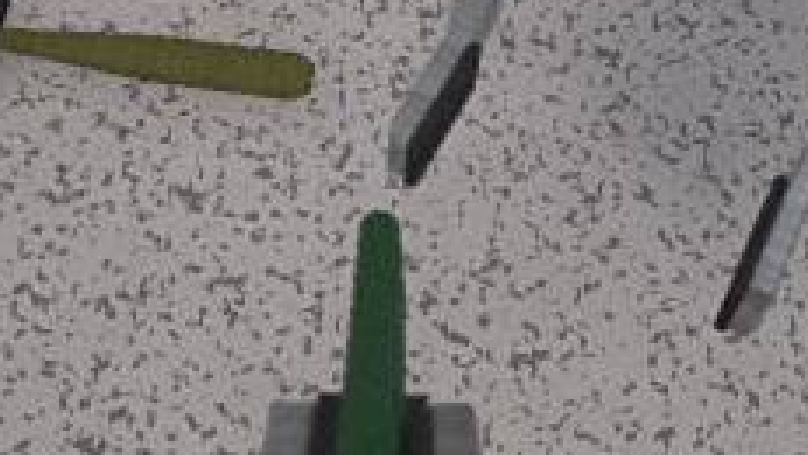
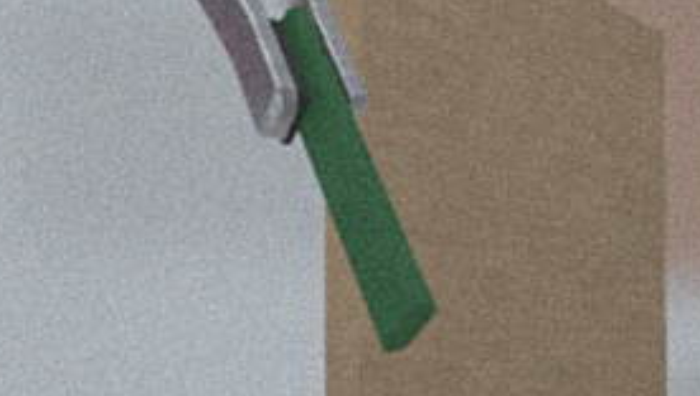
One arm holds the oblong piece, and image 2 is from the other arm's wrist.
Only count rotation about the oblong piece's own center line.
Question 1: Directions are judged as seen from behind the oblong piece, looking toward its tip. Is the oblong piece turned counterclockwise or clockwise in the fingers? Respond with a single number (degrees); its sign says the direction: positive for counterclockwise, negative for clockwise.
+6.8
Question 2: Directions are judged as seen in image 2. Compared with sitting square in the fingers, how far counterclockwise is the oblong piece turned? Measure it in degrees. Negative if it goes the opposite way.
-6.8
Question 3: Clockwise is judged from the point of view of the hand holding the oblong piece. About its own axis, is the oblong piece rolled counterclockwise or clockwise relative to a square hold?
counterclockwise
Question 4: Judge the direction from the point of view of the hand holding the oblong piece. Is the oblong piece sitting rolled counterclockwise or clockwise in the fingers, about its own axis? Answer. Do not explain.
counterclockwise
